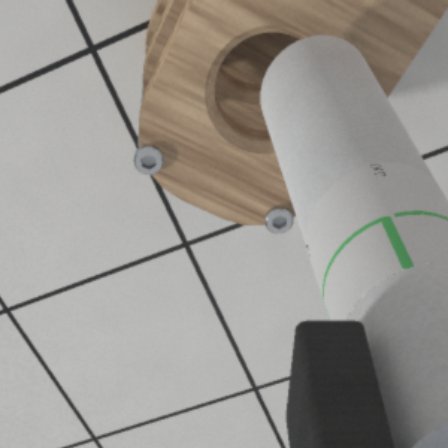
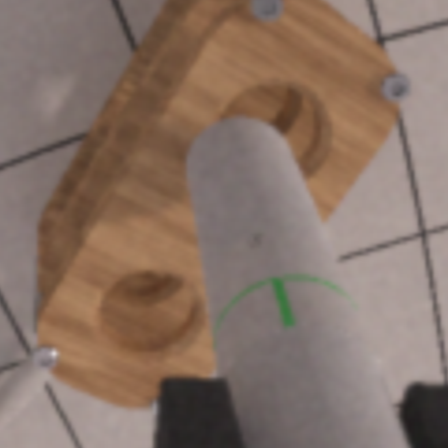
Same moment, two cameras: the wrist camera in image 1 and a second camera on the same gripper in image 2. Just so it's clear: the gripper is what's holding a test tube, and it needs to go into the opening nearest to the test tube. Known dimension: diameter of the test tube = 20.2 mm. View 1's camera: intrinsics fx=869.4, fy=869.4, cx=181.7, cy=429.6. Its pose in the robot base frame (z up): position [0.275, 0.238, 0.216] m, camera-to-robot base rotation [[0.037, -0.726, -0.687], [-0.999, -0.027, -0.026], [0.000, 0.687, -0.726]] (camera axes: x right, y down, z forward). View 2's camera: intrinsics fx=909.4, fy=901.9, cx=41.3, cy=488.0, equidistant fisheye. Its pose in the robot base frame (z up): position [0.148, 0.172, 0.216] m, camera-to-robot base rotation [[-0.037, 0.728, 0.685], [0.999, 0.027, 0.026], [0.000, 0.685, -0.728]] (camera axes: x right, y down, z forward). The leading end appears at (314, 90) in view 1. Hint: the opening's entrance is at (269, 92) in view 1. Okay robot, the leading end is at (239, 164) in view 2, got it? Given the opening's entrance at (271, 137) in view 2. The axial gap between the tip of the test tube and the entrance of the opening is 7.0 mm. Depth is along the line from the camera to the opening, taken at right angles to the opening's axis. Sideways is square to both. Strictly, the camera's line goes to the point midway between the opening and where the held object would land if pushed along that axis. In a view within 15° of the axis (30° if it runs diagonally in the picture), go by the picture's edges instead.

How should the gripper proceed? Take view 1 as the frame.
Swing the test tube's back end 4° left, pivoting on its leading end. Shift the test tube 8.1 mm left and 1.0 mm farther from the camera. Then guide it straight in.

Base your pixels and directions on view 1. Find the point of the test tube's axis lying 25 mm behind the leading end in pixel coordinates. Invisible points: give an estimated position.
(342, 152)

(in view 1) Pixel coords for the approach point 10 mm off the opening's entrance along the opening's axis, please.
(273, 115)

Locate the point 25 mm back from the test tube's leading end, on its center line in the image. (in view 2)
(255, 221)

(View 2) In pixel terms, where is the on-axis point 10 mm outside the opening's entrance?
(282, 156)

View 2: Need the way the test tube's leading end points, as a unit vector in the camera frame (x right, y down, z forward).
[0.07, -0.68, 0.73]

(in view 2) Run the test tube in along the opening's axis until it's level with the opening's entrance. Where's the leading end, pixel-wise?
(232, 151)

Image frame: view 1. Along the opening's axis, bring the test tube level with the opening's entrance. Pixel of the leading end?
(310, 75)

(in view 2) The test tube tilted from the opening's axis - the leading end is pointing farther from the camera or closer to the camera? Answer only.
Farther

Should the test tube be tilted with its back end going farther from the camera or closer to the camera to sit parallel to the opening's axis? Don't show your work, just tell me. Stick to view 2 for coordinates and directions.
Farther
